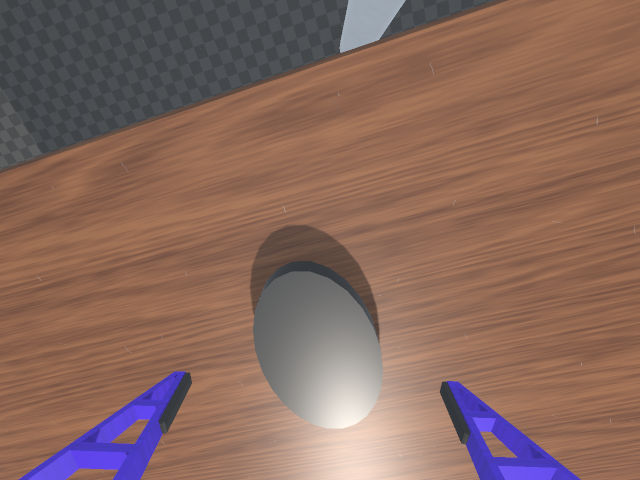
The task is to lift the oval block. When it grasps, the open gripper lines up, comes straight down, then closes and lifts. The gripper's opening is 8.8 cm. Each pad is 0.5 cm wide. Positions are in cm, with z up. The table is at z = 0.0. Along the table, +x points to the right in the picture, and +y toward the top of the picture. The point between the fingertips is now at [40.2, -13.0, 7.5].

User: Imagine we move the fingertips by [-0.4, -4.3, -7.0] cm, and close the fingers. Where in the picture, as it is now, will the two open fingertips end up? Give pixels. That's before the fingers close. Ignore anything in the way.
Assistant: [243, 337] and [382, 342]

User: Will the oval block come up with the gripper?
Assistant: Yes

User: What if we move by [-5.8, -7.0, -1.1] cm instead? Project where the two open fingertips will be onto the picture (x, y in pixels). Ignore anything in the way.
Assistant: [105, 465] and [287, 471]

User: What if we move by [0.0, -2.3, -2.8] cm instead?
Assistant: [224, 364] and [411, 371]
